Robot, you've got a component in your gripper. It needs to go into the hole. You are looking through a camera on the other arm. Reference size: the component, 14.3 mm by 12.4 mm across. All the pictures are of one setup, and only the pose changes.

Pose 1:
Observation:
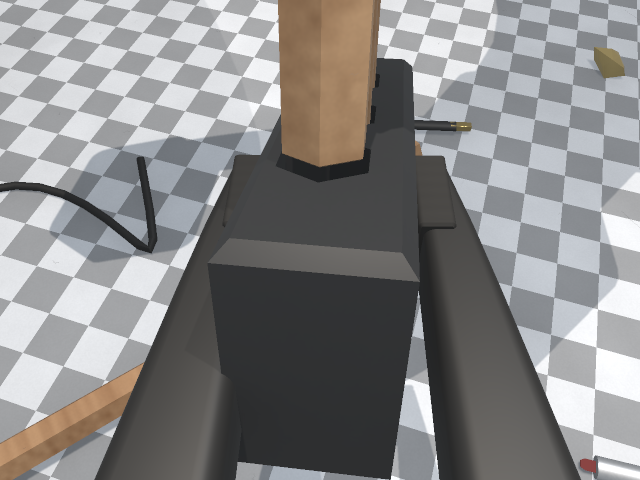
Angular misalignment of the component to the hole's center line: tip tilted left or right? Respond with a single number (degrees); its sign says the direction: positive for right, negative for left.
0
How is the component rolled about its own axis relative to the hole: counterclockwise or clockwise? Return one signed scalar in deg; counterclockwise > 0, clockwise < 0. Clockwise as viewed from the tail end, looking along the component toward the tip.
0
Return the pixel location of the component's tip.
(325, 147)
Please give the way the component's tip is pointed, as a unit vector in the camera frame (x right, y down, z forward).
[-0.02, 0.83, 0.56]

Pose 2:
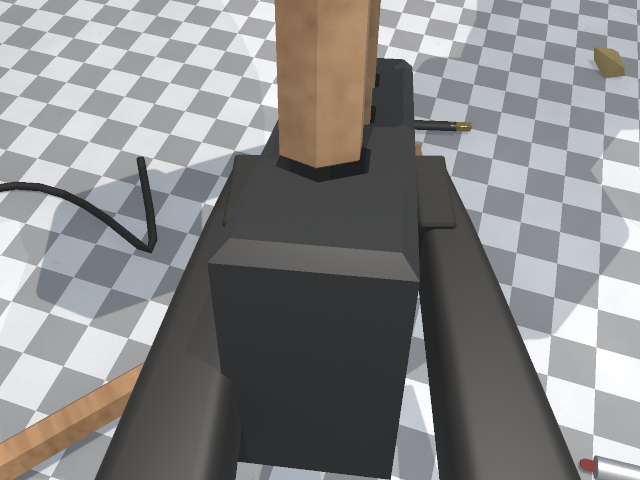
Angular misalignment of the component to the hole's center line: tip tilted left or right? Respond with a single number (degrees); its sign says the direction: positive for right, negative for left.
0
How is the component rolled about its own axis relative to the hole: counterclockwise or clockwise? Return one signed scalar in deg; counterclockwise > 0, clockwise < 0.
0
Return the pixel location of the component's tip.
(322, 149)
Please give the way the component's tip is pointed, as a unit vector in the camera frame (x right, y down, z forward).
[-0.02, 0.83, 0.56]

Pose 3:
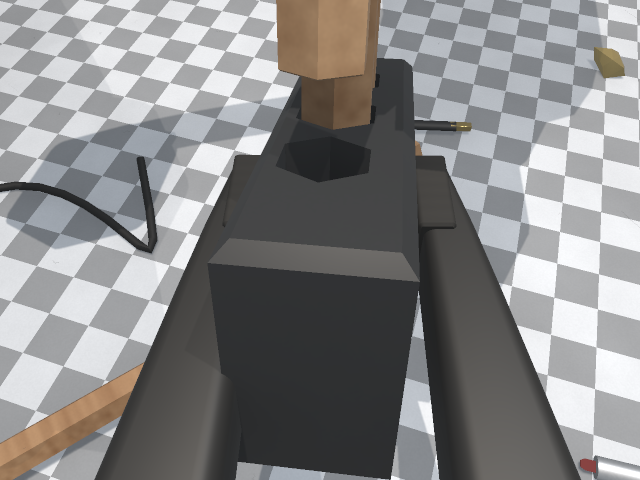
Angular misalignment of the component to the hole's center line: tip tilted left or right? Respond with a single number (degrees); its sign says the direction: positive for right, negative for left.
0
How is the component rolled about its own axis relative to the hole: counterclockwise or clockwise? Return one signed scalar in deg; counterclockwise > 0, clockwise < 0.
0
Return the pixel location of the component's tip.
(323, 66)
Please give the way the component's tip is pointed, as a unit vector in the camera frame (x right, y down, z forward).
[-0.02, 0.83, 0.56]

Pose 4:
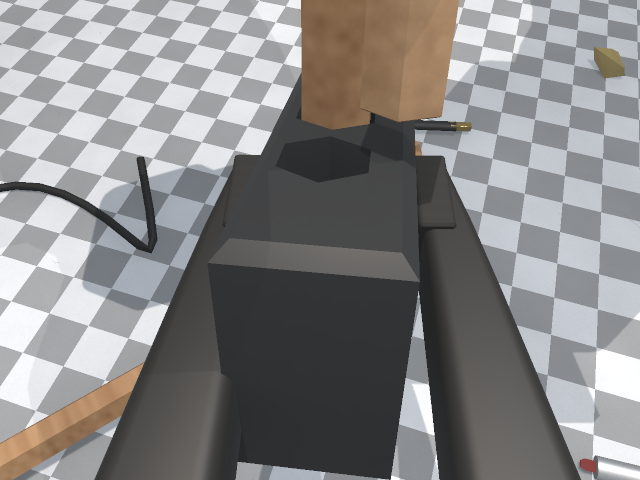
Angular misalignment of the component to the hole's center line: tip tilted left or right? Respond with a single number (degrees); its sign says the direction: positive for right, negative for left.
0
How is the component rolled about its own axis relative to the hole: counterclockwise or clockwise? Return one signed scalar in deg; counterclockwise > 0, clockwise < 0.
-5
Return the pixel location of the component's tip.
(402, 104)
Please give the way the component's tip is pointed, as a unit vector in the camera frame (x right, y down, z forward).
[-0.02, 0.81, 0.59]

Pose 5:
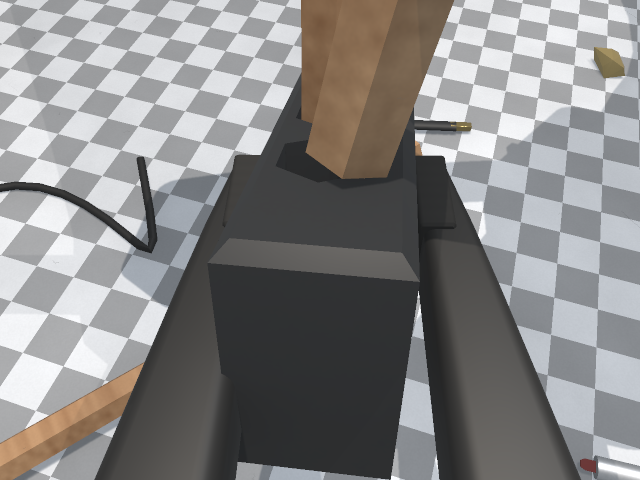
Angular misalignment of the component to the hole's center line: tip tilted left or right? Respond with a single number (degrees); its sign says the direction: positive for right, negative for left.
-12
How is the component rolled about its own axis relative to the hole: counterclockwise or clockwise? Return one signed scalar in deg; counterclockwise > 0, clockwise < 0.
-3
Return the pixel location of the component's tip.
(349, 153)
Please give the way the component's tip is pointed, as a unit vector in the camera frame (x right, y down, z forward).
[-0.22, 0.70, 0.68]

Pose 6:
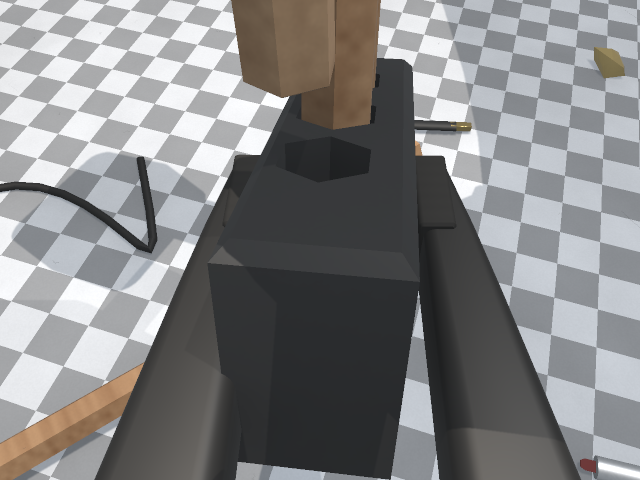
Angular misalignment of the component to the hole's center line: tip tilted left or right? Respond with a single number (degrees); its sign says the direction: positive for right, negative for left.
3
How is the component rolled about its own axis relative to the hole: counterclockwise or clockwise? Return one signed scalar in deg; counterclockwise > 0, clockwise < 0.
-1
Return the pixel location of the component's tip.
(290, 72)
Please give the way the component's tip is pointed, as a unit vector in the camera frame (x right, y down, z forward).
[0.02, 0.69, 0.73]

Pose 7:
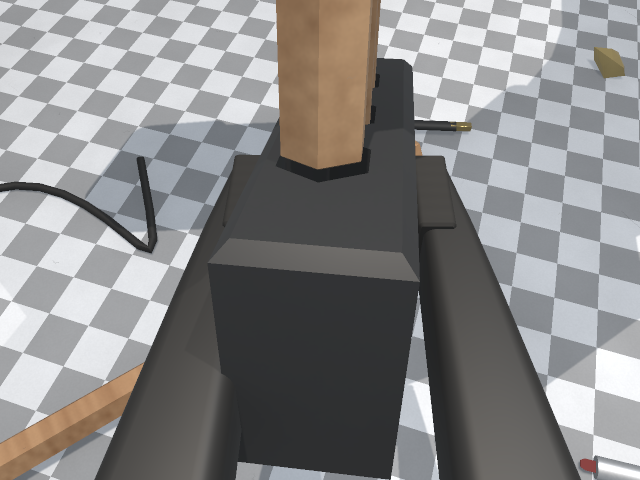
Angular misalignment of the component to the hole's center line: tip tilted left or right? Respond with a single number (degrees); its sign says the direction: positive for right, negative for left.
0
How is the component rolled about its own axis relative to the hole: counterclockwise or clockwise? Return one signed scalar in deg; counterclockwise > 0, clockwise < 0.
0
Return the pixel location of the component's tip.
(323, 150)
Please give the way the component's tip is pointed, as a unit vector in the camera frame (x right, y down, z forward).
[-0.02, 0.83, 0.56]

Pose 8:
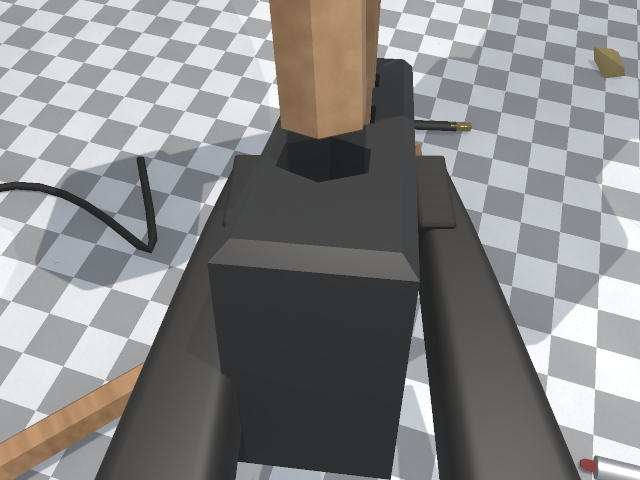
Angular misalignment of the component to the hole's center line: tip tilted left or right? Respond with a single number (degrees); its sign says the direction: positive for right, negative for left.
4
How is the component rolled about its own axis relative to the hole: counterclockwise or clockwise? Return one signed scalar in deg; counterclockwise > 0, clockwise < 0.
-1
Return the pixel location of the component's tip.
(325, 121)
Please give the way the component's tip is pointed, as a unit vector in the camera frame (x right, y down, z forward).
[0.04, 0.82, 0.57]
